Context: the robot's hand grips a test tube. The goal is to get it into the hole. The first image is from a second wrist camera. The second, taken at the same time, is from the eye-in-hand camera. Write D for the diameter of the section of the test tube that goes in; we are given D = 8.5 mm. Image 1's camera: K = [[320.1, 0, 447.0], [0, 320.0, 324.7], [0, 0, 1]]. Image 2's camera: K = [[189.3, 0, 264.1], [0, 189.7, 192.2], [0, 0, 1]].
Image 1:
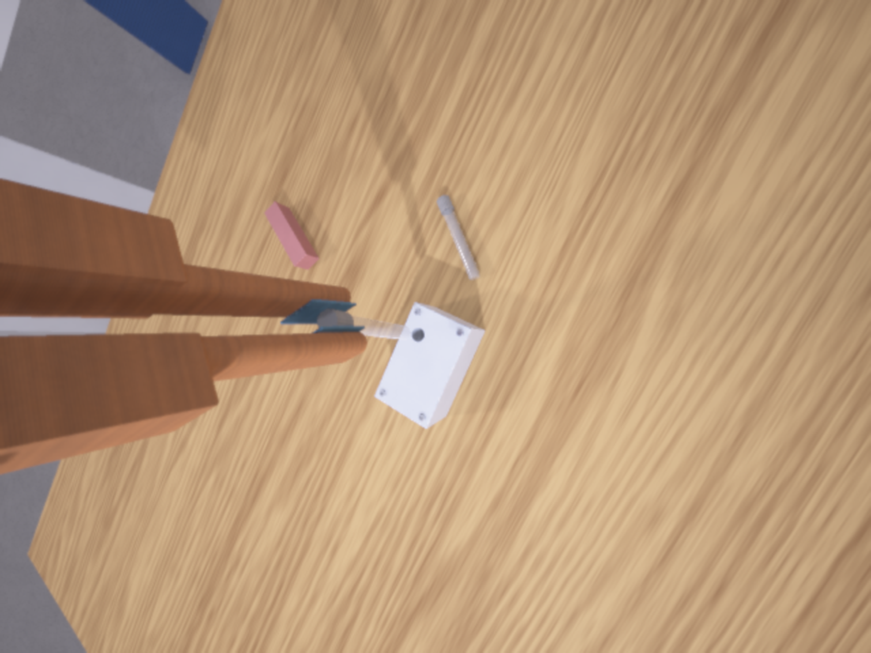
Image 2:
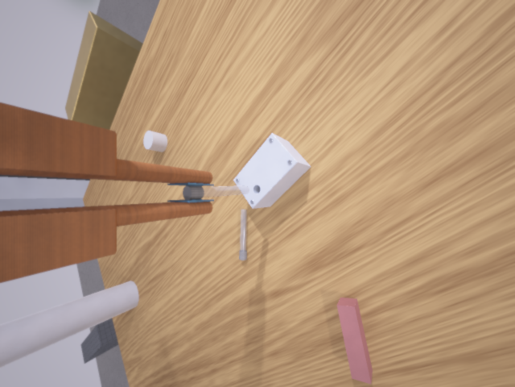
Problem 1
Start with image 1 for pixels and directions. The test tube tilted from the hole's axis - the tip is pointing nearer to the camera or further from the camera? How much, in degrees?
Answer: Nearer, 1.1°
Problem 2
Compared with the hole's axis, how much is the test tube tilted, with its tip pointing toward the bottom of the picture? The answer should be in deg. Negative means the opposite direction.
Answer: 2.6
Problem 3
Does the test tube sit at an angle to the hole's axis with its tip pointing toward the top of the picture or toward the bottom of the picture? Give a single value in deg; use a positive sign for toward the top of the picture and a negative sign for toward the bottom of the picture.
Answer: -2.6
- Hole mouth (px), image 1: [418, 334]
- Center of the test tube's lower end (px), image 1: [405, 332]
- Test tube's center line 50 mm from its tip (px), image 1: [354, 325]
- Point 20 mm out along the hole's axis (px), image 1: [404, 334]
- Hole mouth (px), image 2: [256, 189]
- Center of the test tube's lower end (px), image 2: [246, 189]
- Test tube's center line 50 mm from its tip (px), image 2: [207, 192]
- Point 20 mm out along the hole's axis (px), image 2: [245, 188]
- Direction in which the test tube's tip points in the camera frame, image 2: [0.55, -0.05, 0.83]
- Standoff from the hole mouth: 1.81 cm
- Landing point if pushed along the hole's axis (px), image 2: [256, 190]
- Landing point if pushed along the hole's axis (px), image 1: [417, 333]
